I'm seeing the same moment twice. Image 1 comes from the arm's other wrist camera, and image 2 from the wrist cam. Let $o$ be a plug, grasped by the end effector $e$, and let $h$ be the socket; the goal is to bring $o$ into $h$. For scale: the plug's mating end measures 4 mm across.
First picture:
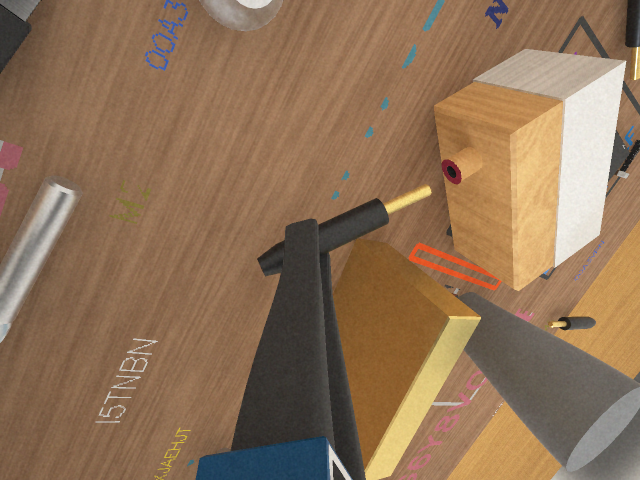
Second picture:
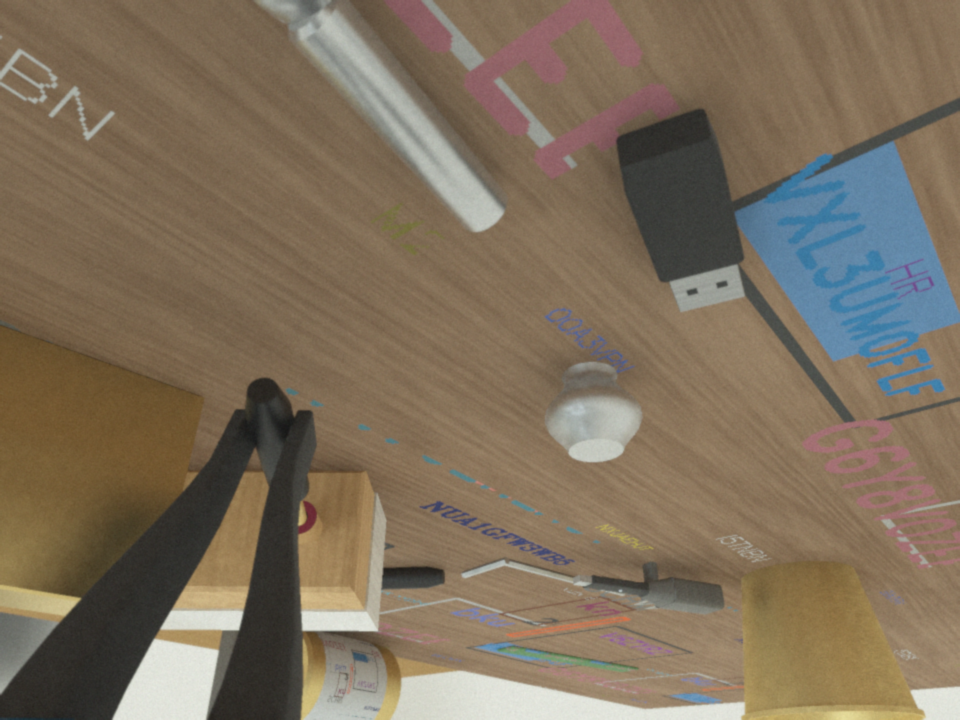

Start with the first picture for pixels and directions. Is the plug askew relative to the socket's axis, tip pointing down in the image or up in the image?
down
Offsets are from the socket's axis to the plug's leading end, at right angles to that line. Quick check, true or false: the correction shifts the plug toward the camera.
False
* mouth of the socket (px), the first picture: [451, 171]
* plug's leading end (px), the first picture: [429, 188]
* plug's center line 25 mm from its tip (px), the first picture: [361, 220]
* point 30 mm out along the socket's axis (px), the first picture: [381, 216]
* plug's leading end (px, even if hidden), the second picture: [298, 519]
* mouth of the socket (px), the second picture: [299, 517]
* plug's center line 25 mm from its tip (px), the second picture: [286, 473]
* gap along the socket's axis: 13.9 mm
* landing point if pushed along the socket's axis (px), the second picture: [310, 536]
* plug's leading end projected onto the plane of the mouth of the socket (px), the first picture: [461, 168]
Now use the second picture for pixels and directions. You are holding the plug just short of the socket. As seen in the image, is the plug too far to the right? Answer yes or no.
Yes
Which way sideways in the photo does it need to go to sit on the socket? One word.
left
